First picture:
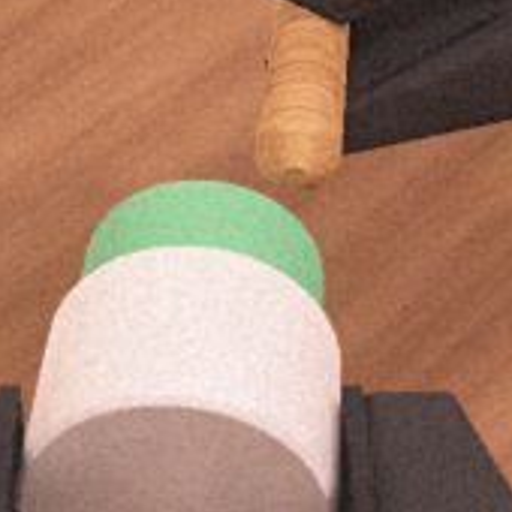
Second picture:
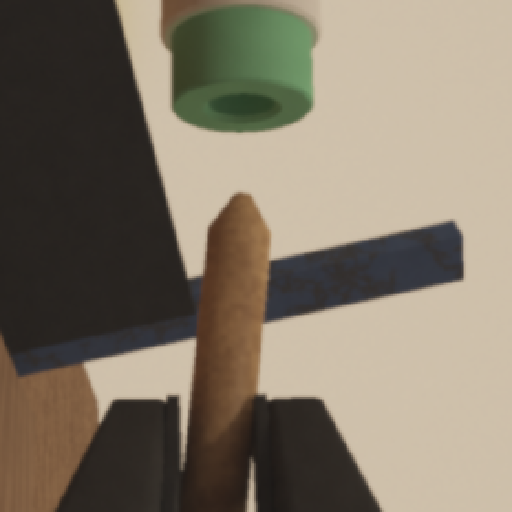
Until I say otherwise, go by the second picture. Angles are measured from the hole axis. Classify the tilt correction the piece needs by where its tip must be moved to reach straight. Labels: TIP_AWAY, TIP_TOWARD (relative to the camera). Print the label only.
TIP_TOWARD

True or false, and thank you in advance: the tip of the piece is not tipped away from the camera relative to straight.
False

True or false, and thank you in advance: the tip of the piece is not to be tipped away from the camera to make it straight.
True

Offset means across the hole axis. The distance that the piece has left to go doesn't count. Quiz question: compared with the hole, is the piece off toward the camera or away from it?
Toward it

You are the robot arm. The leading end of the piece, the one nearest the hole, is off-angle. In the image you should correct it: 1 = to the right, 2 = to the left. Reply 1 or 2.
2

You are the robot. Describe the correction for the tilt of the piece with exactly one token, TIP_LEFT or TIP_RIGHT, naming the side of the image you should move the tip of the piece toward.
TIP_LEFT
